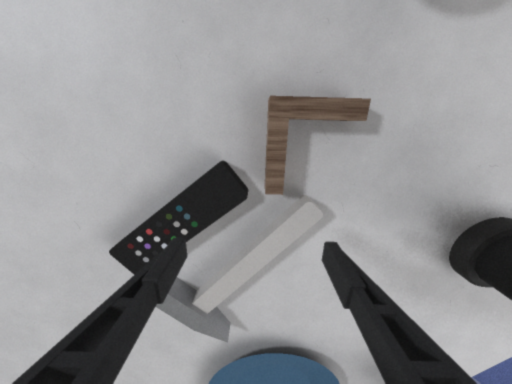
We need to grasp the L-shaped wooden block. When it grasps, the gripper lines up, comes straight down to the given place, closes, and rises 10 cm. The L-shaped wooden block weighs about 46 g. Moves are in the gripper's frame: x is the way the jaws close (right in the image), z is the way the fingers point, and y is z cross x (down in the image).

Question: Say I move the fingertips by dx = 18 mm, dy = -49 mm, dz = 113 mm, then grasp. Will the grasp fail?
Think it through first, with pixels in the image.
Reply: Open fingertips: [242, 131] and [311, 133]
Their height above the table: 20 mm
Way in: clear.
The fingers overlap it by 7 mm from their tips.
Width at the pads: 17 mm
Once gripped, the pads press on it head-on.
Weight: about 46 g
Center of mass: [296, 131], 20 mm horizontally from the middle of where it's gripped
The pads can hold that.
Answer: No.
